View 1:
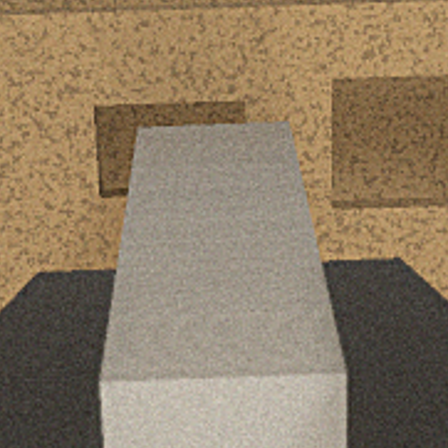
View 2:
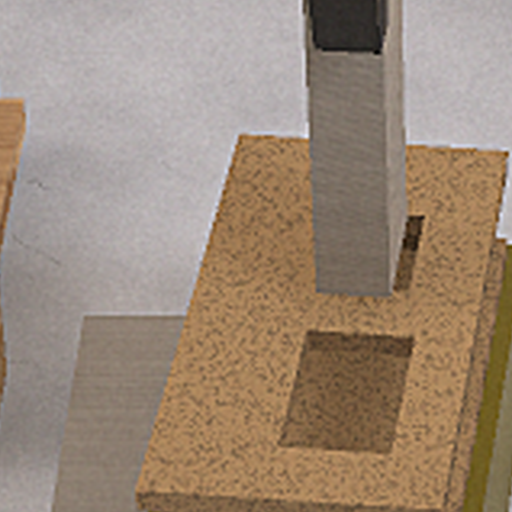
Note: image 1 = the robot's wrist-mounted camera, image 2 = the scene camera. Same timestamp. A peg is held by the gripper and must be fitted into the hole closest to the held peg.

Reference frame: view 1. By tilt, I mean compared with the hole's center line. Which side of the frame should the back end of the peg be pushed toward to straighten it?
Left
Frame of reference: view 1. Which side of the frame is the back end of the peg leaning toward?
Right
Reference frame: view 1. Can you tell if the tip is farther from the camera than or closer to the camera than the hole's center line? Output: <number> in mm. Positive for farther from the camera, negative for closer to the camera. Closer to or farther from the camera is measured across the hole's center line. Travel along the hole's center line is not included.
1
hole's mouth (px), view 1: (171, 149)
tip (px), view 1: (215, 170)
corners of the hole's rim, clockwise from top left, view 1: (93, 105), (244, 100), (247, 193), (99, 197)
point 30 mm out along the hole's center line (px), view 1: (155, 219)
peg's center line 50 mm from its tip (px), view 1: (220, 310)
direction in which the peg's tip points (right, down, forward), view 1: [0.00, -0.40, 0.92]
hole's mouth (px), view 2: (379, 250)
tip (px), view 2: (362, 255)
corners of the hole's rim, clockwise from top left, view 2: (350, 211), (424, 216), (409, 291), (332, 286)
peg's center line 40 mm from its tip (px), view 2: (355, 63)
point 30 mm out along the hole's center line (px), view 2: (376, 105)
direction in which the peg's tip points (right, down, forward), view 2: [-0.06, 0.82, 0.58]
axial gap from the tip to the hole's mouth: 4 mm
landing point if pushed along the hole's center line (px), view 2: (362, 272)
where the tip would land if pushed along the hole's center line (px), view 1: (216, 163)
